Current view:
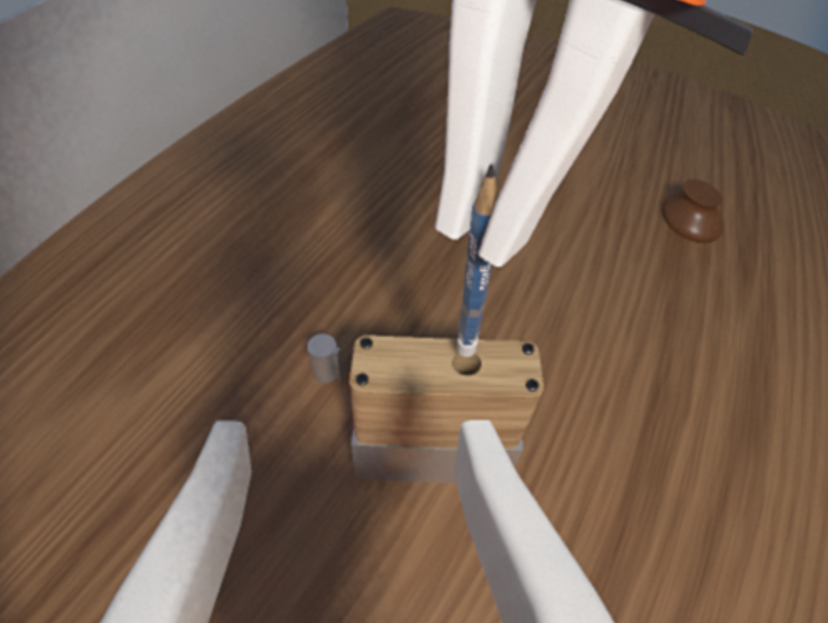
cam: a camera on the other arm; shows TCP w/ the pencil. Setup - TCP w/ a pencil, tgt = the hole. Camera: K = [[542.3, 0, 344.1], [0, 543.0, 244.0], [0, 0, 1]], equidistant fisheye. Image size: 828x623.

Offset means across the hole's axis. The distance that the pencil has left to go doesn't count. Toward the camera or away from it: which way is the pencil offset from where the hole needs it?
Away
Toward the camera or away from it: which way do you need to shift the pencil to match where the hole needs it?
Toward
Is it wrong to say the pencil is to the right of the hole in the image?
Yes
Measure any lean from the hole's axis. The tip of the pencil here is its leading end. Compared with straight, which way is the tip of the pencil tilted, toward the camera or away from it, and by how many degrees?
Away from the camera, 12°
